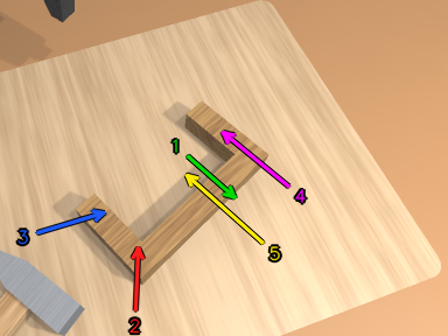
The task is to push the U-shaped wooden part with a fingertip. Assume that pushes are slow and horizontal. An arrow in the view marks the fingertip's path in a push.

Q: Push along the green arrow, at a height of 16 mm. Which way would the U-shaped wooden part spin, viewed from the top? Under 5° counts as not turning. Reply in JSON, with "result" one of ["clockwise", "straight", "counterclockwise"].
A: {"result": "clockwise"}
